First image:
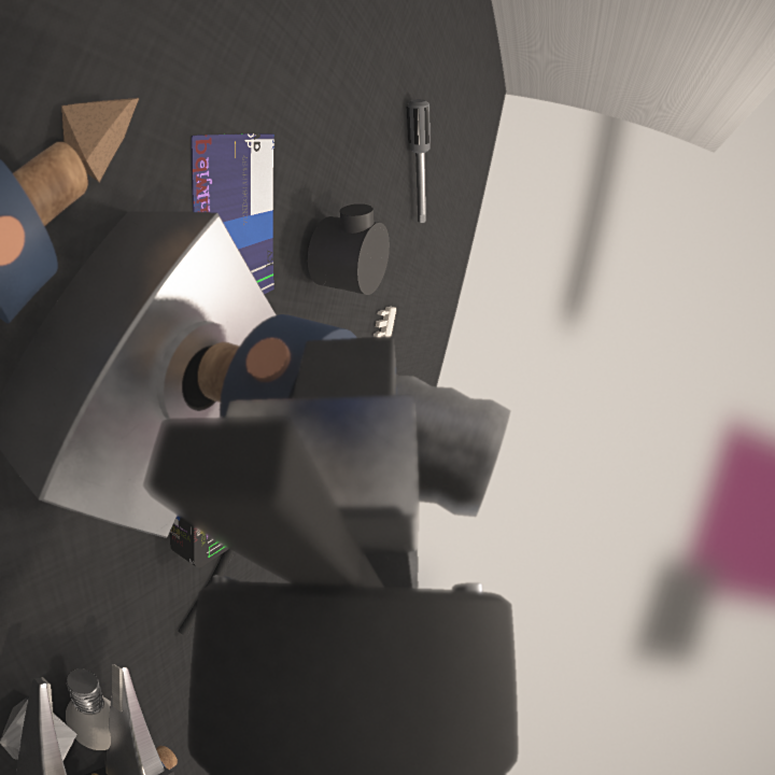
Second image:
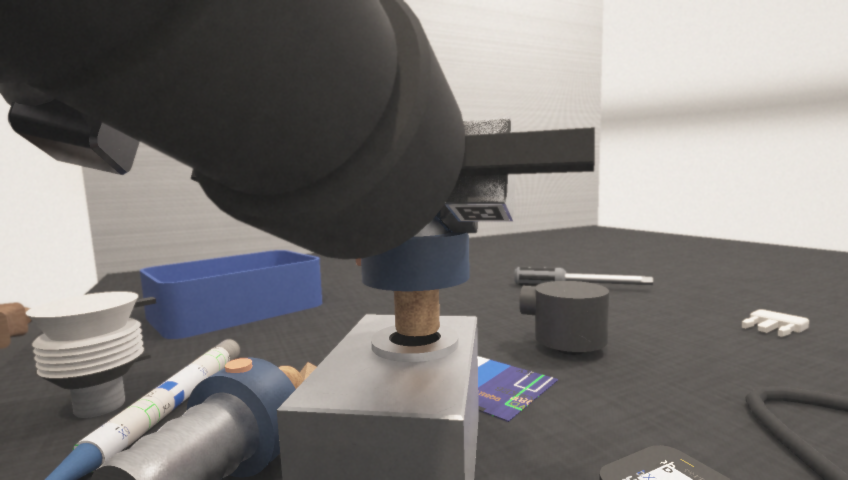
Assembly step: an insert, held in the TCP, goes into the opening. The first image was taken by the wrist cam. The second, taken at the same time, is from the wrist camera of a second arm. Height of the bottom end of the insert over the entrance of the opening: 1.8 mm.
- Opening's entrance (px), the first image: (206, 378)
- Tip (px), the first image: (217, 369)
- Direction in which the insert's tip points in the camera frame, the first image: [-0.92, -0.28, 0.27]
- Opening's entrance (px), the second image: (414, 336)
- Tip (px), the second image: (417, 328)
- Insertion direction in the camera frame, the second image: [0.03, 0.99, 0.14]
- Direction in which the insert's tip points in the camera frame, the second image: [0.03, 0.99, 0.14]
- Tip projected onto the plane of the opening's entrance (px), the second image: (417, 333)
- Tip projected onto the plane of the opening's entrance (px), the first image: (213, 368)

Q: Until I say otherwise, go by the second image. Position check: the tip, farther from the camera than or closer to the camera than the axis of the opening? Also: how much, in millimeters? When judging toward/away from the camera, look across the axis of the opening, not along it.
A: 4 mm farther

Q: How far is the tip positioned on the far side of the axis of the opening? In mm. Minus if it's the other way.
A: 4
